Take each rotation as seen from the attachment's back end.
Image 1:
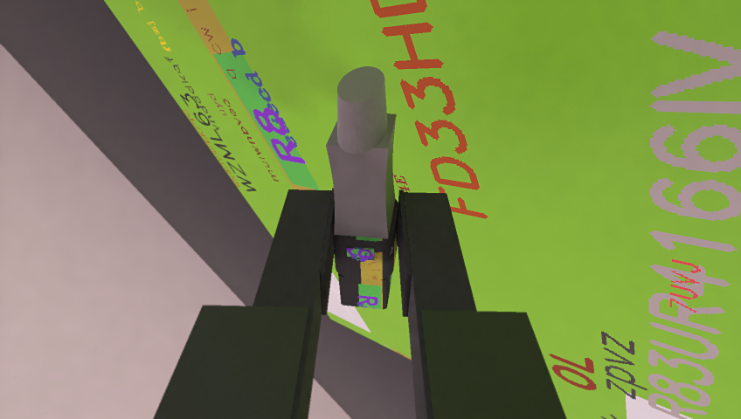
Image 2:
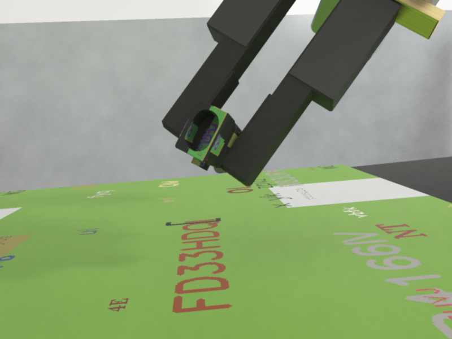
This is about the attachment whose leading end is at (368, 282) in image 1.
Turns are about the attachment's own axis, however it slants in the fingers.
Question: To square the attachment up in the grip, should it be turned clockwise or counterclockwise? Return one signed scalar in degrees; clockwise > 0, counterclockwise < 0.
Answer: -8

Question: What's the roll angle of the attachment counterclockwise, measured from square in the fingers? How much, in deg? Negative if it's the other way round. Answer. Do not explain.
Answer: -8

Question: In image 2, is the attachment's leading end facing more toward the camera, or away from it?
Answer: Toward
